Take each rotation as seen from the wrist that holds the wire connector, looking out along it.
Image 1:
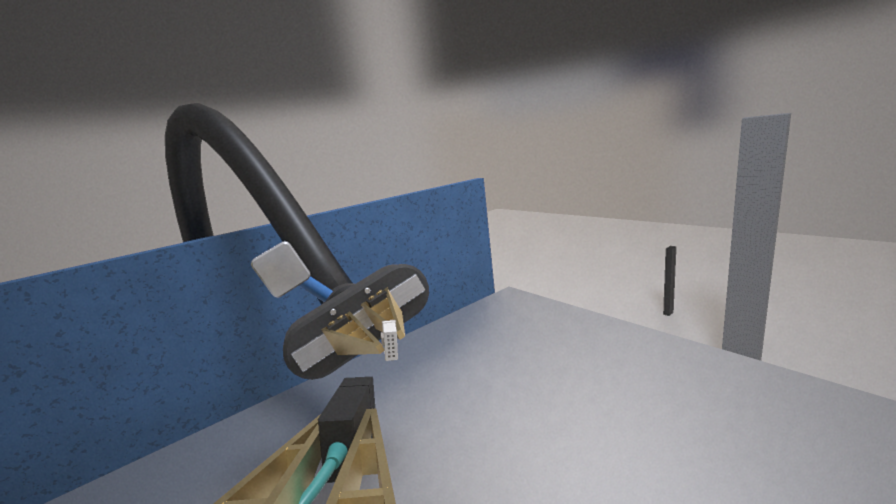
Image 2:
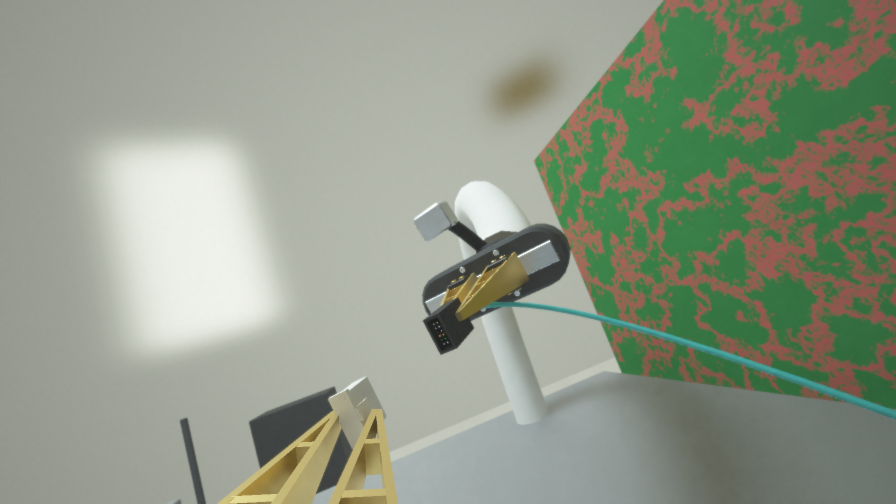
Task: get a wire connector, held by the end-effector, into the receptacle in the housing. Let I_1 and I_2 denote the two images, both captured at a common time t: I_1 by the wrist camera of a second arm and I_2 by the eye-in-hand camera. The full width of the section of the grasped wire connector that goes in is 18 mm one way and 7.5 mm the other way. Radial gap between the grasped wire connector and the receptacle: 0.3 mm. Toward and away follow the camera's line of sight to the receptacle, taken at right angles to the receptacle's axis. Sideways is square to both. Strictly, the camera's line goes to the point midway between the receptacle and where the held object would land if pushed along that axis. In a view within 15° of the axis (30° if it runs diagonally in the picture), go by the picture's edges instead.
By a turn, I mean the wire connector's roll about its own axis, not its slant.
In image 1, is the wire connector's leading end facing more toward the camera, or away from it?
toward

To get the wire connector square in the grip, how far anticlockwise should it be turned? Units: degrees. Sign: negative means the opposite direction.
-26
